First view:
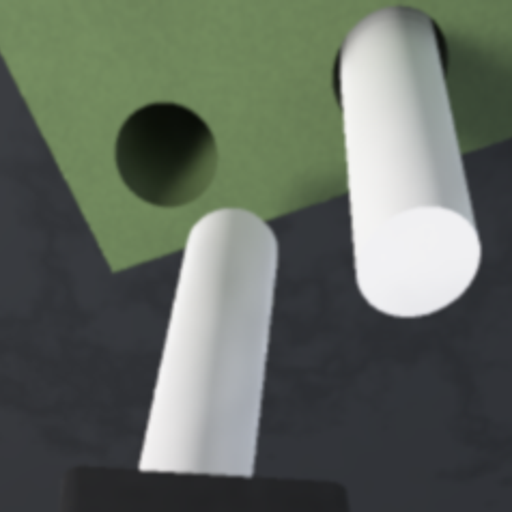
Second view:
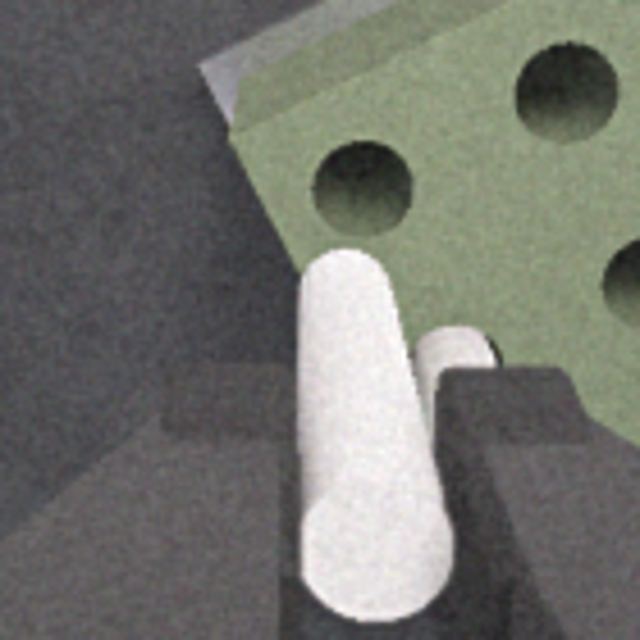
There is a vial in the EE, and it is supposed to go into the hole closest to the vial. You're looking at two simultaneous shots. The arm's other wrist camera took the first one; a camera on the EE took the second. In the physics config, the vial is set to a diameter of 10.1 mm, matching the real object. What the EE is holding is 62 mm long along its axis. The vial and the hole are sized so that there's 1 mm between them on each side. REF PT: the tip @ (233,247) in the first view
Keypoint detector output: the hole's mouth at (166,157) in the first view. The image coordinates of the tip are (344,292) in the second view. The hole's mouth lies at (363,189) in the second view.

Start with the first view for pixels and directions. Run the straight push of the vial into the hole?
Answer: Not yet. Swing the vial's back end 4 degrees to the right, pivoting on its tip. Move the vial 8.5 mm to the left and 2.6 mm toward the viewer. Then push it straight in.
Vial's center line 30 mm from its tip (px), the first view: (202,436)
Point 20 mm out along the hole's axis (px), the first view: (152,258)
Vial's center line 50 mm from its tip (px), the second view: (366,473)
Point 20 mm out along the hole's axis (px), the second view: (373,239)
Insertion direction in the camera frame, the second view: [0.03, -0.27, 0.96]
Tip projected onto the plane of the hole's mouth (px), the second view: (340,258)
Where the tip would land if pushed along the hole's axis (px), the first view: (236,187)
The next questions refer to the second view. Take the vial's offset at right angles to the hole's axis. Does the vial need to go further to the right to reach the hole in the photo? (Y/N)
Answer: Y
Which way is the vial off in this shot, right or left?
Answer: It's off to the left.
